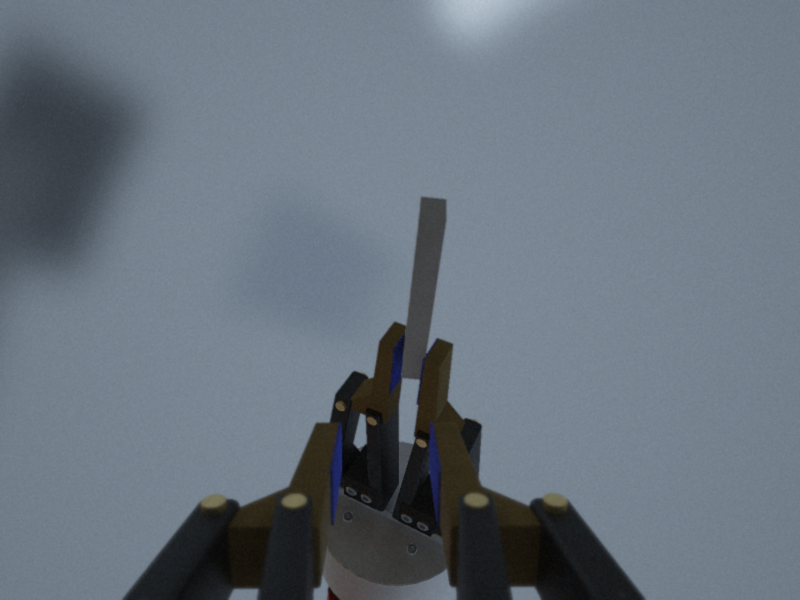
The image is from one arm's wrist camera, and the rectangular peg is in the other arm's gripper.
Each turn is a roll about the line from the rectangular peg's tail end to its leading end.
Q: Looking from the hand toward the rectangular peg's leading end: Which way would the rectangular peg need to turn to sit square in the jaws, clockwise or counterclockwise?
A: Counterclockwise
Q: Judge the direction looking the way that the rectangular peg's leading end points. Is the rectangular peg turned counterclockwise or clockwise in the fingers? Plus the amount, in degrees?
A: 22° clockwise
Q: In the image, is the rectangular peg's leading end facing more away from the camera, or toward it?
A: Toward
